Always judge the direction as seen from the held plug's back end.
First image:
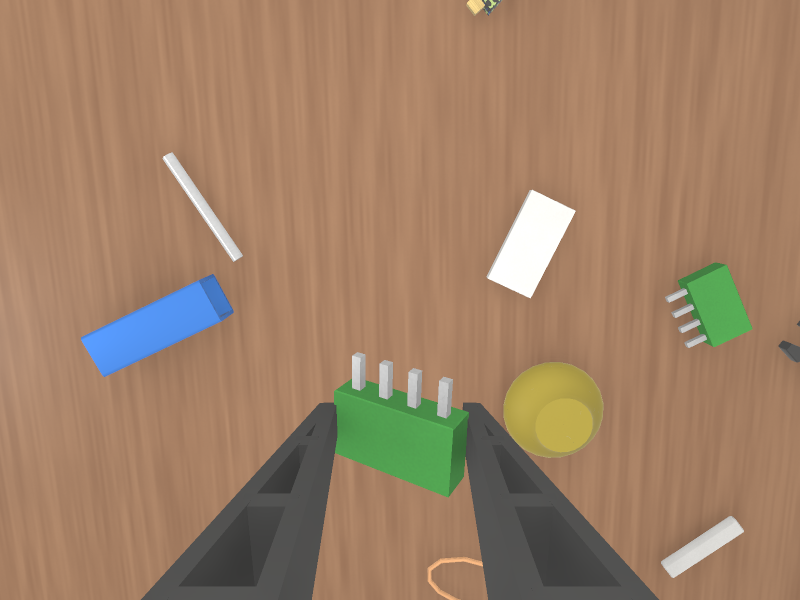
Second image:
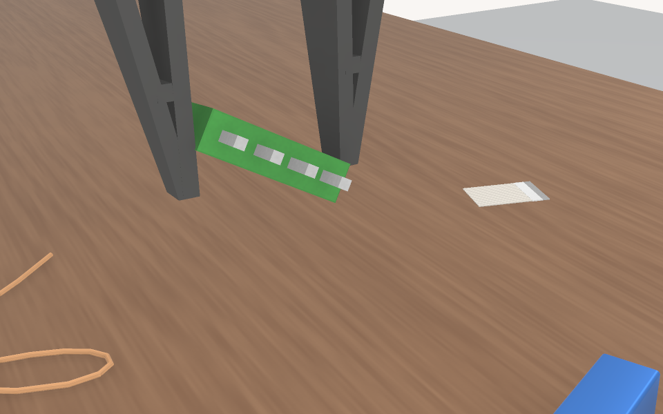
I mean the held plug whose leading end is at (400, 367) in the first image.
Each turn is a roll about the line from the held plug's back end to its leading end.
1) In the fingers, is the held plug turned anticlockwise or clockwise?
Anticlockwise
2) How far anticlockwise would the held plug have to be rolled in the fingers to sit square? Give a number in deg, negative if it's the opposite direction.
-29.8
